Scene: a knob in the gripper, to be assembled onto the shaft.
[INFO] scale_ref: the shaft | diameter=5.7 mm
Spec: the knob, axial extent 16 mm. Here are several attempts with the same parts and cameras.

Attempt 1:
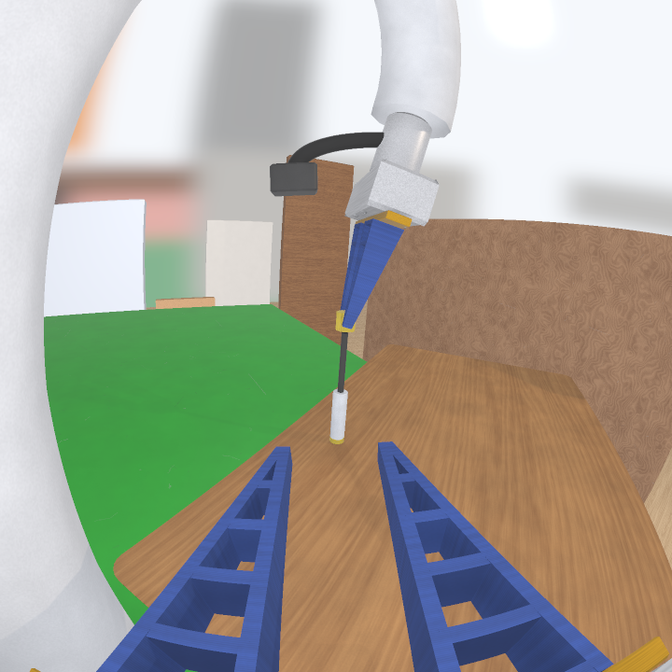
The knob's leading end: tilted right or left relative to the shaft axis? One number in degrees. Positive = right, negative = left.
0
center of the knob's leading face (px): (345, 330)
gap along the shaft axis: 2 mm

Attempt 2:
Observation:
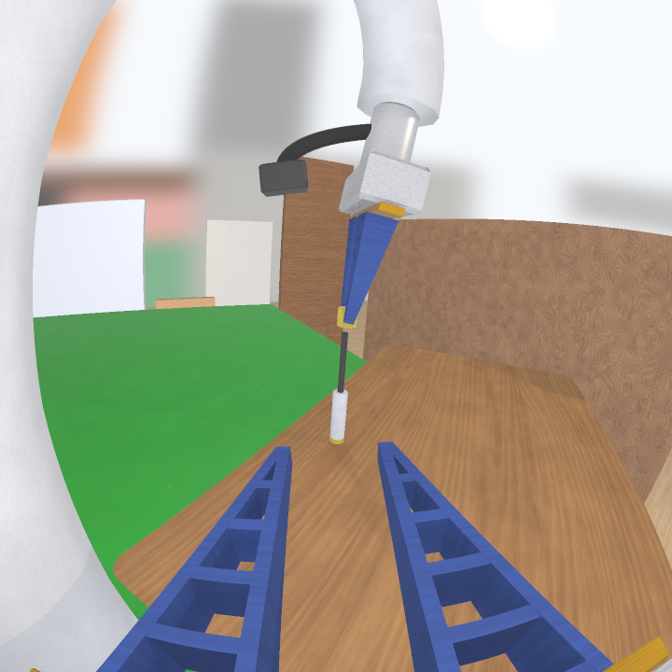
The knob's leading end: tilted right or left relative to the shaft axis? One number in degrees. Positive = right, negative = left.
0
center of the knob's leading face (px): (346, 326)
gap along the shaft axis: 7 mm

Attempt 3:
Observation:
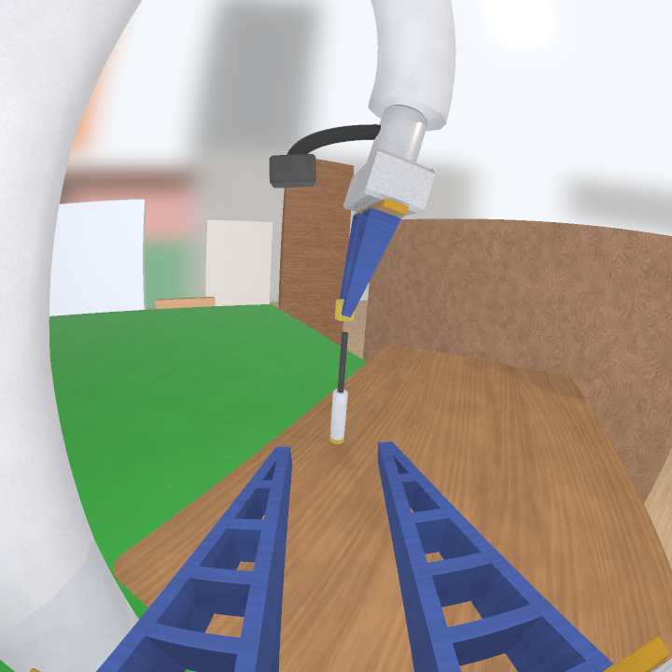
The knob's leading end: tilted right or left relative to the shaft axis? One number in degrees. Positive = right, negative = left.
2
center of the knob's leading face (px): (344, 318)
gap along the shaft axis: 11 mm

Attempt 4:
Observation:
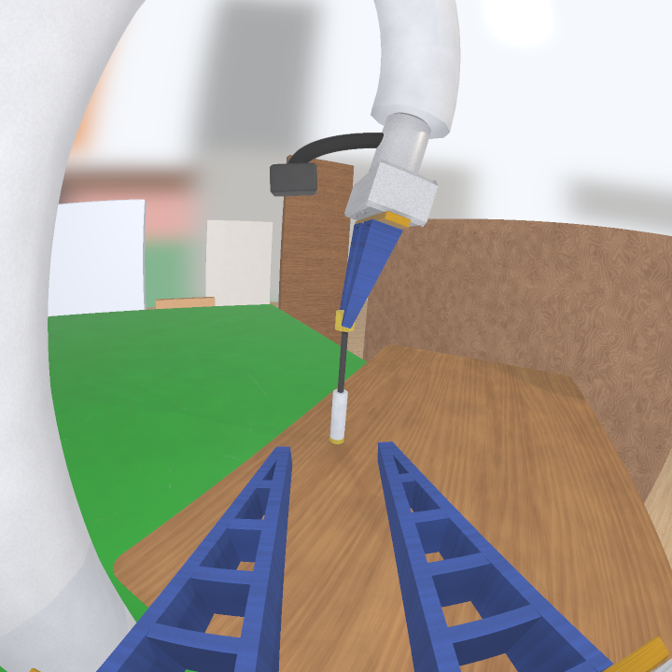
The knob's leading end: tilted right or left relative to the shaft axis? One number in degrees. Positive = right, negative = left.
0
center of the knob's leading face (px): (344, 329)
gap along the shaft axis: 2 mm

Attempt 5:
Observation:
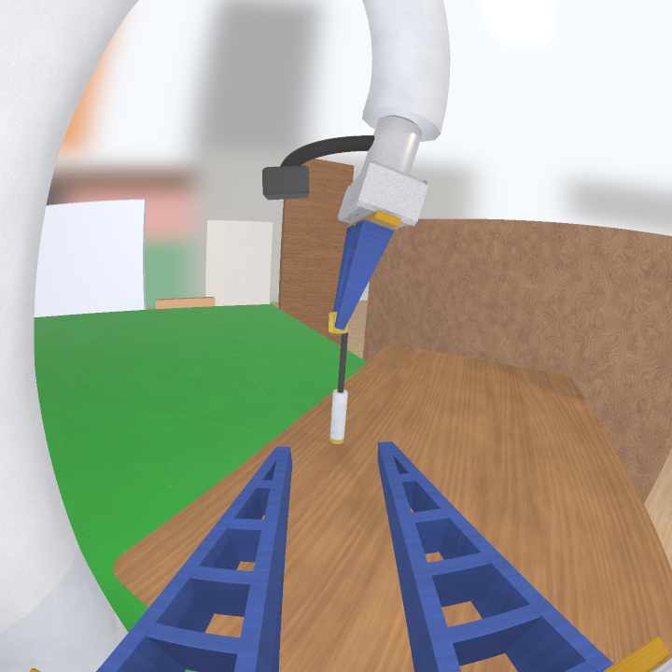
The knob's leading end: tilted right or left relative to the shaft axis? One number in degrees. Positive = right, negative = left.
0
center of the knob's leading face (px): (337, 331)
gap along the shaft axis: 0 mm

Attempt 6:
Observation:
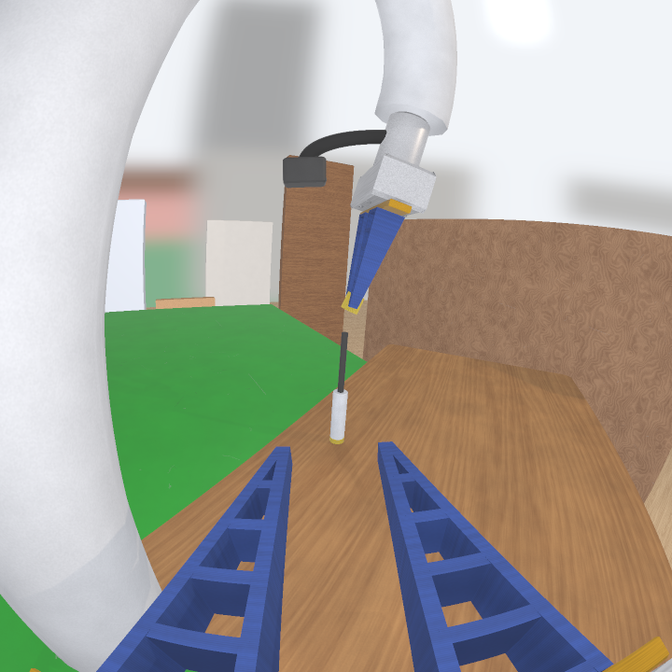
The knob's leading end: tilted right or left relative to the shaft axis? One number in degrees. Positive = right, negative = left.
-21
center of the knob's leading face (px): (349, 310)
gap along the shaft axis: 15 mm

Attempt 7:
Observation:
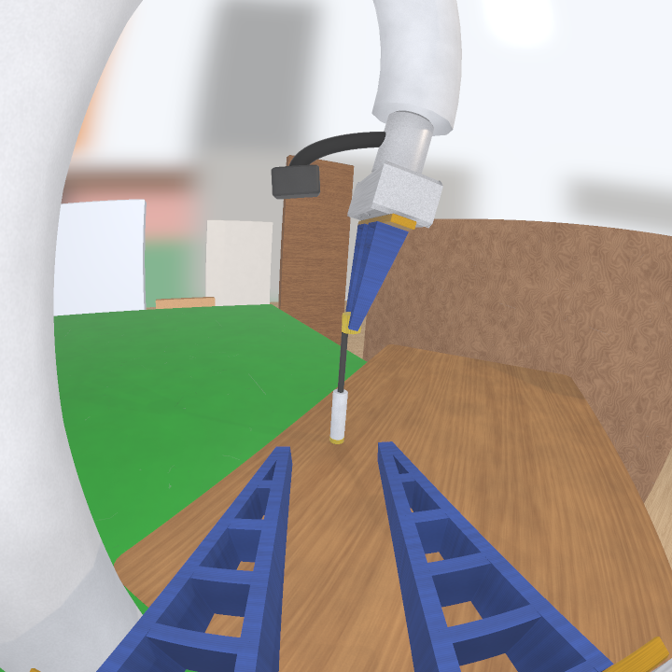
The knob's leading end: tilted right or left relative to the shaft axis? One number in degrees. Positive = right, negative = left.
1
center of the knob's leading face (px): (351, 331)
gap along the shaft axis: 1 mm

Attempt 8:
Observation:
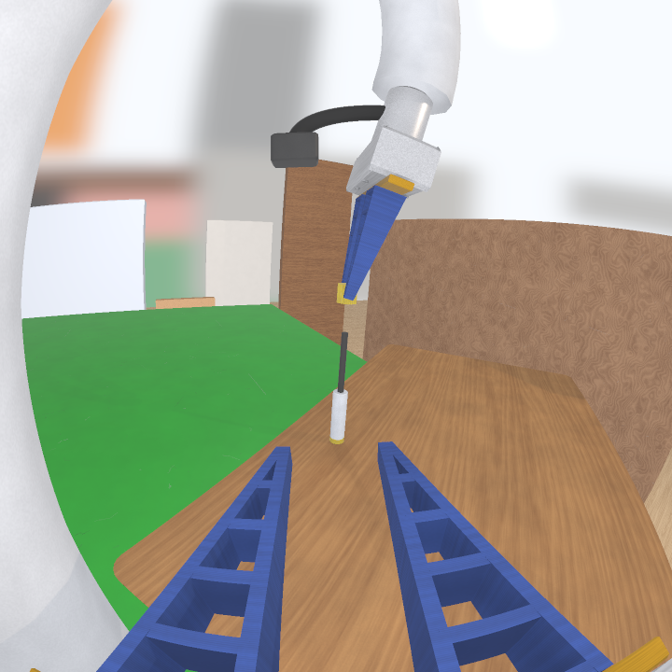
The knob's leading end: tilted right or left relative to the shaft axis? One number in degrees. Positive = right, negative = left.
0
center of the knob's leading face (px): (346, 302)
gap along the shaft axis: 27 mm
